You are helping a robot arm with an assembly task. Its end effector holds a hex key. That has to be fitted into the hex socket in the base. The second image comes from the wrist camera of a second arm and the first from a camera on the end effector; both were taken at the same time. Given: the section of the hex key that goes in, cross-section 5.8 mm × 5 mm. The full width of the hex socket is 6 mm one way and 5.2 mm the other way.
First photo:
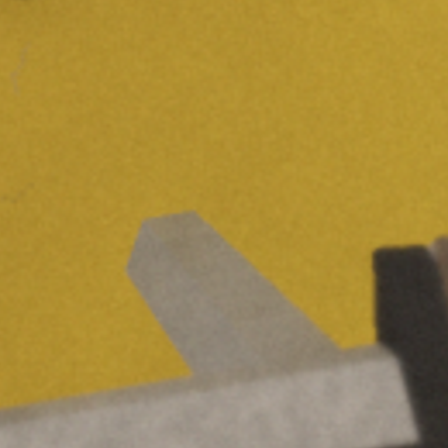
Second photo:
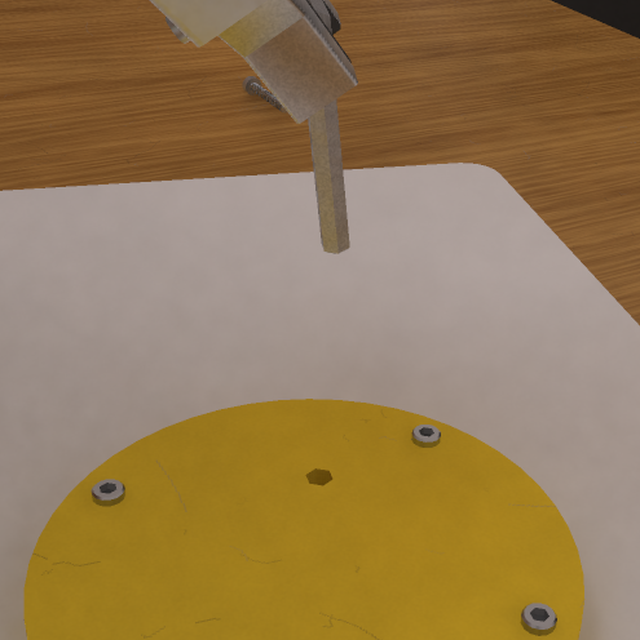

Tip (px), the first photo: [175, 261]
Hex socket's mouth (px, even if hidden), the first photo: [193, 277]
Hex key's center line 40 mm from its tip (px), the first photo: [297, 407]
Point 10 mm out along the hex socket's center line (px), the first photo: [197, 280]
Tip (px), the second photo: [335, 247]
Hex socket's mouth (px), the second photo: [319, 477]
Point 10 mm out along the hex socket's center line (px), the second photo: [320, 439]
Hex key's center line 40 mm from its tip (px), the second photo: [316, 50]
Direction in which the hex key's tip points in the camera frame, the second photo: [0.03, 0.81, 0.59]
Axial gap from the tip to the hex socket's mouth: 54.3 mm
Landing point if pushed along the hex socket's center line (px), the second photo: [328, 469]
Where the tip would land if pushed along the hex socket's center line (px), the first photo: [162, 249]
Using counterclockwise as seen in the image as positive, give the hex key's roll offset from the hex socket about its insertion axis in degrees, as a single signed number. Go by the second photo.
-7
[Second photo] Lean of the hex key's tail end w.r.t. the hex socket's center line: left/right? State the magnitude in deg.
Left, 6°
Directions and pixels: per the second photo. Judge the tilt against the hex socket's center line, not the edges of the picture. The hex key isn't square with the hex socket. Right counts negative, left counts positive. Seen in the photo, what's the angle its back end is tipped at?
6°
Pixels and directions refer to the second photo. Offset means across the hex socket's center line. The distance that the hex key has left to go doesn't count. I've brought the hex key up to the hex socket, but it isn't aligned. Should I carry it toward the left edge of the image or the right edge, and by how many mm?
The left edge, 1.9 mm
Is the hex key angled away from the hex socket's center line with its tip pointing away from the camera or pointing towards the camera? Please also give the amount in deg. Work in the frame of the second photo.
Away, 6°
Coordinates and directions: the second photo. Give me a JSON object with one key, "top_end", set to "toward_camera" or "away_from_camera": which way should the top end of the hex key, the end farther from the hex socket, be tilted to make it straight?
{"top_end": "away_from_camera"}
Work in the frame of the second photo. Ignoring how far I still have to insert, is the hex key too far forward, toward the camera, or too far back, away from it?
It's too far back.
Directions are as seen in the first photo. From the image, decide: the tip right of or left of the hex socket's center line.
Left
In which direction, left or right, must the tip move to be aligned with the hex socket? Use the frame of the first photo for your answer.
Right
